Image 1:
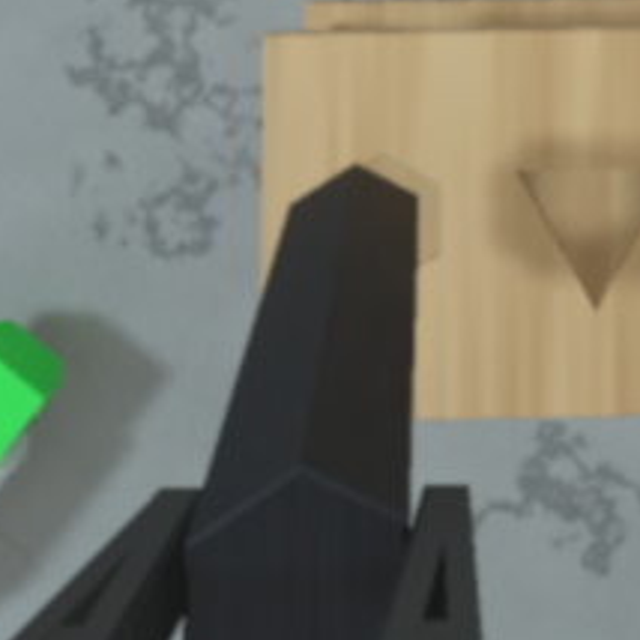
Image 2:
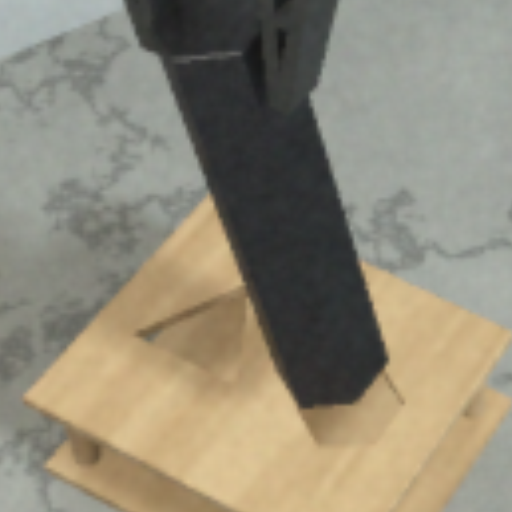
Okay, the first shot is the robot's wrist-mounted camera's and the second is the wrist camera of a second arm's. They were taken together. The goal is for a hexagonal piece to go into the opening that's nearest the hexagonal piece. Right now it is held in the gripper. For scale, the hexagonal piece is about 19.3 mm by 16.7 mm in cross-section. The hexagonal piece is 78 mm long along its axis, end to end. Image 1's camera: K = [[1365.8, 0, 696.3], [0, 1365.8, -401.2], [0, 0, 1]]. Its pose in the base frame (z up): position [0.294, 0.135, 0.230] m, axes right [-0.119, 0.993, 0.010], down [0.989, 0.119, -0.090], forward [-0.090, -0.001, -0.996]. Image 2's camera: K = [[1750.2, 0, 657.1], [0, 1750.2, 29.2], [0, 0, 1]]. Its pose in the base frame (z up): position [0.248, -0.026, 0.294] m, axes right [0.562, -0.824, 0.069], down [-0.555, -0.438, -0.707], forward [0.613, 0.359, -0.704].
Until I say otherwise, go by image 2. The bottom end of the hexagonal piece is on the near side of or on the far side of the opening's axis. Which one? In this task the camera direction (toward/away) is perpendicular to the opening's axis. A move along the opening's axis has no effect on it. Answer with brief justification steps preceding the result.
Image 2: tip at (333, 367), opening at (349, 403)
Image 1: tip at (354, 236), opening at (382, 220)
Let g be the gap along the axis, d the offset away from image 2's camera, and s the offset to the right in image 2
s ≈ -2.1 mm
In image 2 it looks 6.3 mm out along the axis: 0.55 g + 0.84 d = 6.3
In image 1 it looks -2.1 mm across the axis (right is positive): 0.94 d - 0.33 s = -2.1
Solving: g = 16.0 mm, d = -3.0 mm
So: near side

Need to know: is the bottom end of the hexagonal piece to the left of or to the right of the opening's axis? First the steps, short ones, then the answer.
Tip at (333, 367), opening at (349, 403)
Gap along the axis ≈ 16.1 mm
Pushed straight in, it lands at (339, 419)
Its miss has a component of 11.9 px left
Scale that way ≈ 5.8 px/mm
Offset = 11.9 / 5.8 = 2.1 mm
So: left

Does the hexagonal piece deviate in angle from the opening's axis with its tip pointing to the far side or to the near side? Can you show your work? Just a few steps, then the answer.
If it were straight, the hexagonal piece would be seen about 34° from end-on
It's seen about 41° from end-on
Its rear end leans 41 - 34 = 7° to the far side, so its tip points to the near side
So: near side

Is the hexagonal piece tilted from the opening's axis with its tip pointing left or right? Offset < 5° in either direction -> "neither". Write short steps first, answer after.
Tip at (333, 367)
50 mm back along its center line: (262, 157)
If it were straight, that would be at (313, 175)
The difference has a component of 48.8 px left
At about 6.84 px/mm, that's 48.8 / 6.84 = 7.1 mm
Its rear end leans asin(7.1 / 50) = 8° that way, so its tip points right
So: right
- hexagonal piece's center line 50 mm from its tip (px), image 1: (324, 421)
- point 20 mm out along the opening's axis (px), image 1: (348, 276)
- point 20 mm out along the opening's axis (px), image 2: (343, 338)
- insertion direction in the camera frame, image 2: [-0.07, 0.71, 0.70]
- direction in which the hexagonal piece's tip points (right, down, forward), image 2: [0.09, 0.76, 0.65]
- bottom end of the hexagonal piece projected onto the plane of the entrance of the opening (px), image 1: (380, 194)
